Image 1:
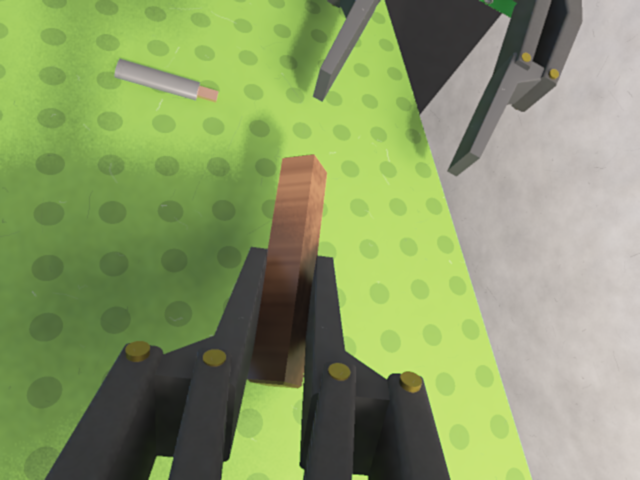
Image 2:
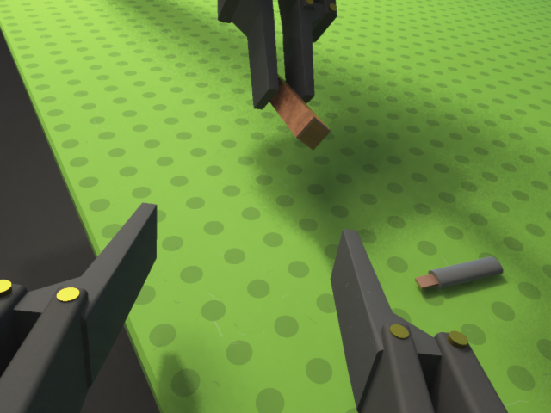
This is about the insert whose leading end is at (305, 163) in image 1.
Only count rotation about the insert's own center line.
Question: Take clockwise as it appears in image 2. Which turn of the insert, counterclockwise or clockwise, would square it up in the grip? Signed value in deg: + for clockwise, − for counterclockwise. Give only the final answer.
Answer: -27
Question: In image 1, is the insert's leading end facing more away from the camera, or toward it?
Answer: Away
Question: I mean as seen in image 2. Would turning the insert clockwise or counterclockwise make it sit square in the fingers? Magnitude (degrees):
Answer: Counterclockwise, 27°
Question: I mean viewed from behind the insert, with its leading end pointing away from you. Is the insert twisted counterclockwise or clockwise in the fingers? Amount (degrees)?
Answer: Counterclockwise, 27°
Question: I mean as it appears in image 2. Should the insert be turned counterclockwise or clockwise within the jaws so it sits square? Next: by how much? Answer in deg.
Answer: Counterclockwise, 27°
